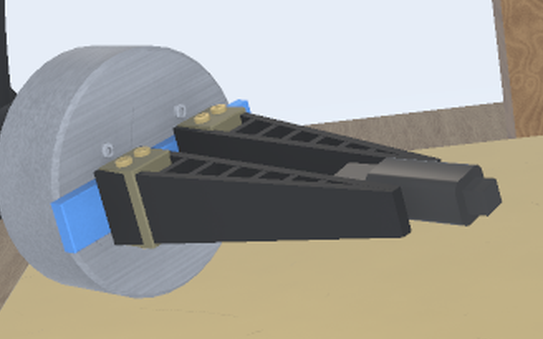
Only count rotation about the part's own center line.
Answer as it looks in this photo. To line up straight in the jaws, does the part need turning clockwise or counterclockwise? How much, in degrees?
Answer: clockwise, 4.6 degrees
